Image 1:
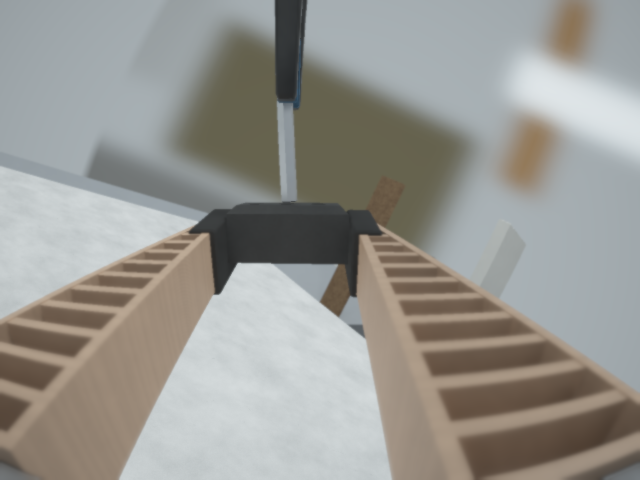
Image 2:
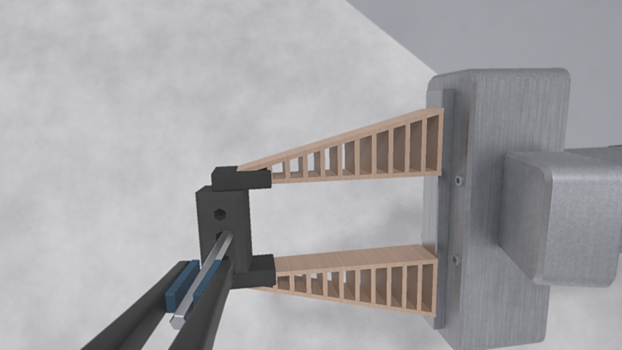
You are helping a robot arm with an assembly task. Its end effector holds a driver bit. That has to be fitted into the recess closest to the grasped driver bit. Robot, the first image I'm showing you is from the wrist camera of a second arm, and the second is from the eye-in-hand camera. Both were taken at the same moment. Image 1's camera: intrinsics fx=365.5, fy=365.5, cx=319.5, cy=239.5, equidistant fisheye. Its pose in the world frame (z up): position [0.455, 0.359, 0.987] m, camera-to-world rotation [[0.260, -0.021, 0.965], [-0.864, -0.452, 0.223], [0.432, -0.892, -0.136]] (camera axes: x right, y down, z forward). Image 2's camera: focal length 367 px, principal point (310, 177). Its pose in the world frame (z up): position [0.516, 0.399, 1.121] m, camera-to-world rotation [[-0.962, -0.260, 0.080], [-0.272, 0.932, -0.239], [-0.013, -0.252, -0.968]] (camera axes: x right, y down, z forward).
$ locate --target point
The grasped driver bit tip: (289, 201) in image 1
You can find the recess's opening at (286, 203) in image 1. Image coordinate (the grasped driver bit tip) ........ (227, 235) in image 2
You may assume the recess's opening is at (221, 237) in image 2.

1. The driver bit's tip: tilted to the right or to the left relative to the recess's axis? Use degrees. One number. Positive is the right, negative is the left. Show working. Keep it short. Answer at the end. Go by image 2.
Tip at (227, 235)
50 mm back along its center line: (184, 312)
If it were straight, that would be at (183, 302)
The difference has a component of 0.9 px to the right
At about 3.97 px/mm, that's 0.9 / 3.97 = 0.2 mm
Its back end leans asin(0.2 / 50) = 0° that way
So: 0
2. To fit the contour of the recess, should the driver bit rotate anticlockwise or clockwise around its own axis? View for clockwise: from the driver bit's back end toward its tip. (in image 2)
Clockwise
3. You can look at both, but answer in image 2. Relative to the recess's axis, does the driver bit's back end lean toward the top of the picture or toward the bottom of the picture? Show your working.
Tip at (227, 235)
50 mm back along its center line: (184, 312)
If it were straight, that would be at (183, 302)
The difference has a component of 10.2 px toward the bottom of the picture
At about 3.66 px/mm, that's 10.2 / 3.66 = 2.8 mm
Its back end leans asin(2.8 / 50) = 3° that way, so its tip points toward the top of the picture
So: Down
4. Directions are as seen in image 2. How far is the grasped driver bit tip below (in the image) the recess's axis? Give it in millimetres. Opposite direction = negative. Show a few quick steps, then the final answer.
Tip at (227, 235), recess at (221, 237)
Gap along the axis ≈ 0.7 mm
Pushed straight in, it lands at (227, 234)
Its miss has a component of 2.8 px toward the top of the picture
Scale that way ≈ 2.47 px/mm
Offset = 2.8 / 2.47 = 1.1 mm
So: -1.1
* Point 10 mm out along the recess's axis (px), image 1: (286, 169)
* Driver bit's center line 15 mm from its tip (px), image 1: (286, 149)
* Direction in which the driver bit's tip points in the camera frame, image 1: [0.05, 0.99, 0.16]
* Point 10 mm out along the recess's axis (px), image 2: (215, 247)
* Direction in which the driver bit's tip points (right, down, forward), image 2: [0.00, -0.24, 0.97]
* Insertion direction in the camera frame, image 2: [0.00, -0.18, 0.98]
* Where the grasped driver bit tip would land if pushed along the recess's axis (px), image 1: (289, 204)
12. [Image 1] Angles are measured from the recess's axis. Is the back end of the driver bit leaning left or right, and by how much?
Left, 3°
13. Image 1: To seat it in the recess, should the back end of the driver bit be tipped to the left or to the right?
right
